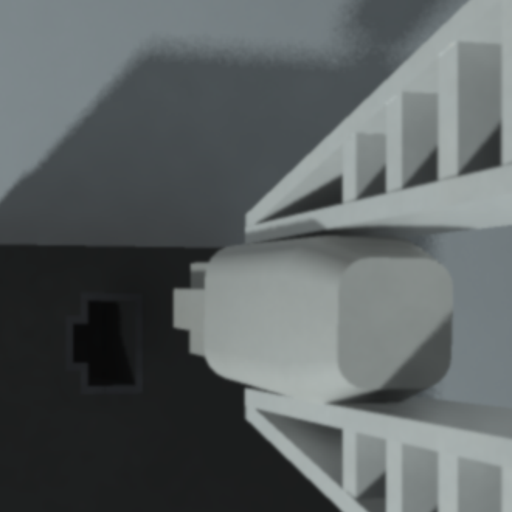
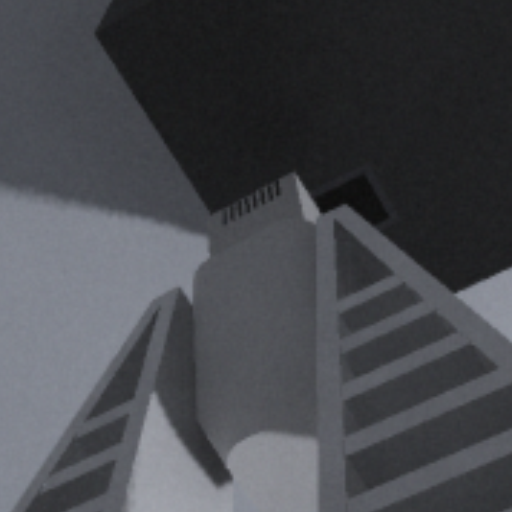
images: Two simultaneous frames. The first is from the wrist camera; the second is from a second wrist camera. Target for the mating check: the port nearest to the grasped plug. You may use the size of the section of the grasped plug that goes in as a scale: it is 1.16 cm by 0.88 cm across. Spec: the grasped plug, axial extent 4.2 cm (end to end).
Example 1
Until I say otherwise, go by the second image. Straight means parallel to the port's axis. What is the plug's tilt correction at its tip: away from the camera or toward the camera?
The tip needs 4° away from the camera.
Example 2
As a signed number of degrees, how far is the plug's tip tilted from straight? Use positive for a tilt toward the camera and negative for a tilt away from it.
+4°
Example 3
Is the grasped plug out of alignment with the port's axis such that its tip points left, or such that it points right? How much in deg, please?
Left, 5°
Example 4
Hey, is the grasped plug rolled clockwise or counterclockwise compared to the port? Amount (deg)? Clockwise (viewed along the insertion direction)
0°
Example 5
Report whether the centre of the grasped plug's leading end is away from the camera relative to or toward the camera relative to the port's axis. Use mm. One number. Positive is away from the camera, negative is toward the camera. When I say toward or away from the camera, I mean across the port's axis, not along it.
-6.6
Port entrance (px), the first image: (112, 343)
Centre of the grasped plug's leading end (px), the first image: (214, 308)
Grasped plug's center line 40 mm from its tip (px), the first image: (382, 322)
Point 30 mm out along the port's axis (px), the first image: (206, 351)
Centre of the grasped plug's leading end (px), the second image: (264, 214)
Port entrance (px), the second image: (335, 216)
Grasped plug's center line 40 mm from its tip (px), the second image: (300, 449)
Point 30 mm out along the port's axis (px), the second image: (349, 343)
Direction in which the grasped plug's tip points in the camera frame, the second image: [-0.05, -0.44, 0.90]
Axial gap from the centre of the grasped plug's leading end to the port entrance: 12.1 mm
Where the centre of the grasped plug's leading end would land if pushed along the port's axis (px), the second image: (264, 173)
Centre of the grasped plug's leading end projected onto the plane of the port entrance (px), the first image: (176, 308)
